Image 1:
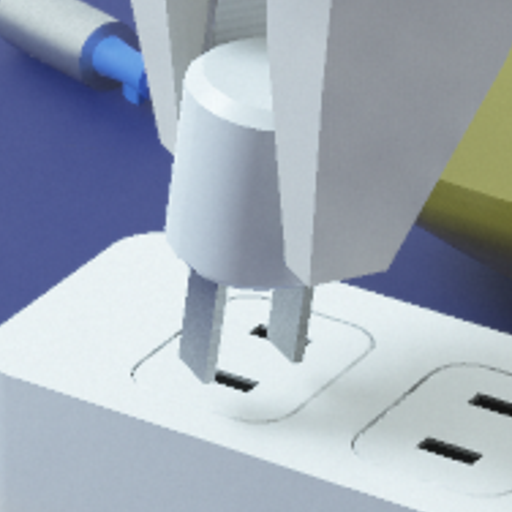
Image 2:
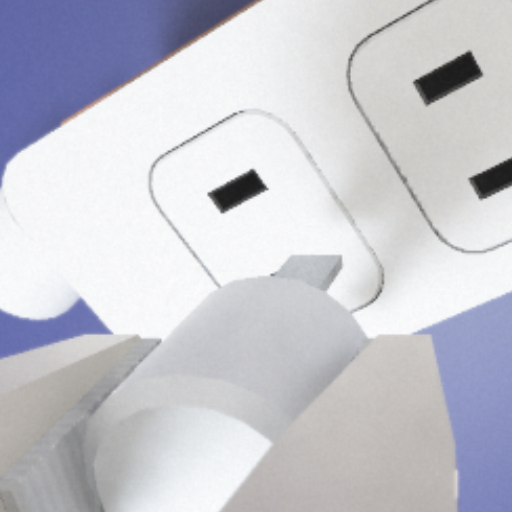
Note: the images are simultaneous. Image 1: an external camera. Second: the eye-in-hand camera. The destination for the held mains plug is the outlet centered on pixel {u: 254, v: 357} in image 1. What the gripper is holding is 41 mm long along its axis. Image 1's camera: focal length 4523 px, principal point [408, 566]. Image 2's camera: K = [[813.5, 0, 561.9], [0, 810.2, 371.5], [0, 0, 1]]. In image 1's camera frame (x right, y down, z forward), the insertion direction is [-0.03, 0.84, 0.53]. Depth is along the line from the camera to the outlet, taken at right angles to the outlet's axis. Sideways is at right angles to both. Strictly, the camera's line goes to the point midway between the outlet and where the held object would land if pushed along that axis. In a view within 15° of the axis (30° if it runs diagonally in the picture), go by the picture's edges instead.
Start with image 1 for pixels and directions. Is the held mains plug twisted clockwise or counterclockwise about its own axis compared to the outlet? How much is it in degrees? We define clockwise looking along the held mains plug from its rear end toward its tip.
27° clockwise
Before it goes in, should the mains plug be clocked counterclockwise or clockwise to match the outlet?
counterclockwise
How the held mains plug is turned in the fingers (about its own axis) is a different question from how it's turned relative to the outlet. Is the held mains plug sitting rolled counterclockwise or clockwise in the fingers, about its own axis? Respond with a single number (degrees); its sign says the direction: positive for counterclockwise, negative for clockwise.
0
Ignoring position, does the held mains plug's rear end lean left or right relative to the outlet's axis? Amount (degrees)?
6° right
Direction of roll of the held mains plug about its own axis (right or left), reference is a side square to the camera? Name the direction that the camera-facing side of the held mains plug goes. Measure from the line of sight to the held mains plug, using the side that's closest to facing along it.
Right
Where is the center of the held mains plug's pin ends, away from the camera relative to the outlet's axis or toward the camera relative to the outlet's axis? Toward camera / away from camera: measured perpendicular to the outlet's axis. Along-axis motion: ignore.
Toward
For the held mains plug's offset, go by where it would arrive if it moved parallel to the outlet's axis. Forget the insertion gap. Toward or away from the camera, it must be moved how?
Away from the camera
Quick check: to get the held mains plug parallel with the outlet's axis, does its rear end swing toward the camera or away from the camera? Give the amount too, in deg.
3° away
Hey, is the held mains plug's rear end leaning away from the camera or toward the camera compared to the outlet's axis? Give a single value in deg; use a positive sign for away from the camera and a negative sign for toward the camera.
-3
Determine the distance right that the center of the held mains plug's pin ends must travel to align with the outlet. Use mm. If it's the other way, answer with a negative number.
1.7
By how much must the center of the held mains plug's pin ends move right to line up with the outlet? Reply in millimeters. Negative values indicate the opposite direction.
1.7
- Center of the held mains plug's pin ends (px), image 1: [240, 361]
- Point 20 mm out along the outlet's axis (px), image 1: [256, 215]
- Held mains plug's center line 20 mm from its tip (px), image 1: [260, 222]
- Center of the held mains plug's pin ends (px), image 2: [324, 306]
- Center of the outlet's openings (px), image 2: [268, 234]
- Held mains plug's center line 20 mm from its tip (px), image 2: [276, 382]
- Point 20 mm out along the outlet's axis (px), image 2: [193, 304]
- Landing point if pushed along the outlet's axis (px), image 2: [339, 287]
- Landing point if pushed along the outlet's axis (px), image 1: [239, 402]
